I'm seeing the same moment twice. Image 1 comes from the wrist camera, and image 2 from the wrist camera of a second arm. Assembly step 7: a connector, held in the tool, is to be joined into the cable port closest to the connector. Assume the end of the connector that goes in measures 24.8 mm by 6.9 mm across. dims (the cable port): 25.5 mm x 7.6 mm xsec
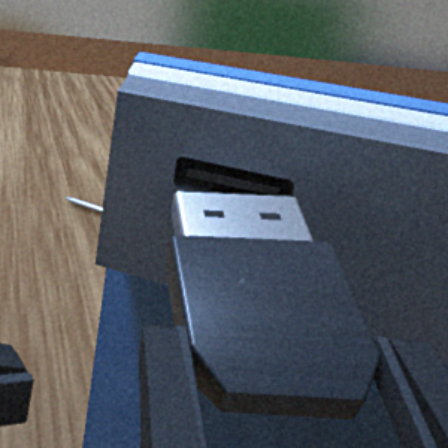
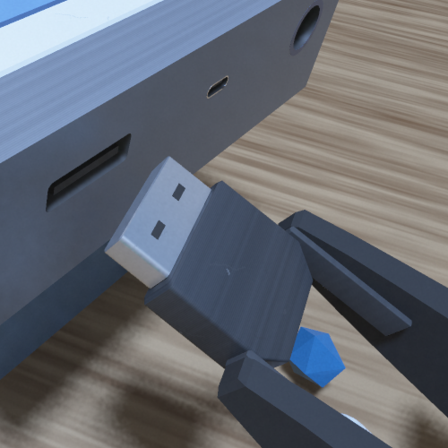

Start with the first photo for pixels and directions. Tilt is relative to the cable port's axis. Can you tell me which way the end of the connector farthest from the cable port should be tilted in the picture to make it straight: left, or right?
Left
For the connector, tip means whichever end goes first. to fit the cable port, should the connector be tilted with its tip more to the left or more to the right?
right
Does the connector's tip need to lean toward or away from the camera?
It needs to lean away from the camera.
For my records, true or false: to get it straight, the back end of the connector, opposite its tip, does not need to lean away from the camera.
True
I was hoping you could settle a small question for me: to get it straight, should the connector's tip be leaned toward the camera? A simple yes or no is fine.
No
